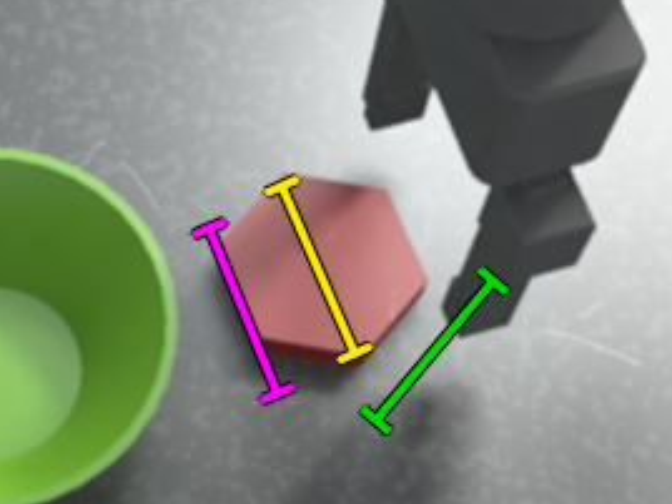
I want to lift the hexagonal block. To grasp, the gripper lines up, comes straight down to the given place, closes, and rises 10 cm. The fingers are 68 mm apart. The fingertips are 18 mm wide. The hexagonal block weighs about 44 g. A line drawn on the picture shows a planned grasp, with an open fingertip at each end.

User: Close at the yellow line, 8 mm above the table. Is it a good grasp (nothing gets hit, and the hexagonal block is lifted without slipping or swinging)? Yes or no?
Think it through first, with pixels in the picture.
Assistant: Open fingertips: (281, 186) and (354, 353)
Way in: a finger hits the hexagonal block at (295, 174).
Answer: No
